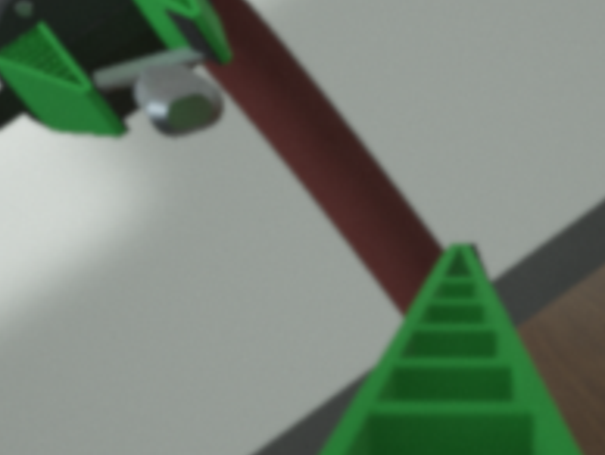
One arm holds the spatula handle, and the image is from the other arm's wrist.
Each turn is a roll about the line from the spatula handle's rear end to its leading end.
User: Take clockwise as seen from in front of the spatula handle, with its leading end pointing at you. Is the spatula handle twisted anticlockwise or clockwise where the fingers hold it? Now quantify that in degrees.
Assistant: 18° clockwise
